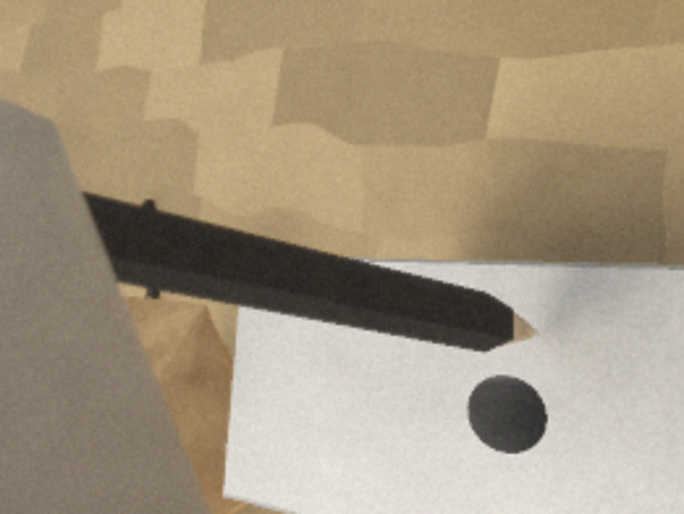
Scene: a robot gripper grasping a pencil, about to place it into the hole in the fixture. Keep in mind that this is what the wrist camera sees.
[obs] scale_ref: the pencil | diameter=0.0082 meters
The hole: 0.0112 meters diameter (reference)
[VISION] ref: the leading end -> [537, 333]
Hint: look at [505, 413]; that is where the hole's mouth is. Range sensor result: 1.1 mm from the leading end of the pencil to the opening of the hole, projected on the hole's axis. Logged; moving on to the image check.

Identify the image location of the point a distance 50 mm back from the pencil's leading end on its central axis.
[320, 285]
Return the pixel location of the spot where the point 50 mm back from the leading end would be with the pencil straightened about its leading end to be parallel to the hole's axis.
[335, 285]
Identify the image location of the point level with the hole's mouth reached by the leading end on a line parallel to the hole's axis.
[540, 334]
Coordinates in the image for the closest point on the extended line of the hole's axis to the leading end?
[502, 413]
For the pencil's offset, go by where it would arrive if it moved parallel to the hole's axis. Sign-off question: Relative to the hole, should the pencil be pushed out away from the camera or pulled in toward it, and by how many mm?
Out away from the camera, 3.5 mm
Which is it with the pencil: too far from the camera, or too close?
Too close to the camera, 3.5 mm.
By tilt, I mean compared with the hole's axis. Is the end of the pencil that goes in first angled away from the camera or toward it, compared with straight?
toward
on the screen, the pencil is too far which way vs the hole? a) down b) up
b
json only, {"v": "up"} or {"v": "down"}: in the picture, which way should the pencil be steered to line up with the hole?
{"v": "down"}
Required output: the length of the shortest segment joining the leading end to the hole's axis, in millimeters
12.7 mm
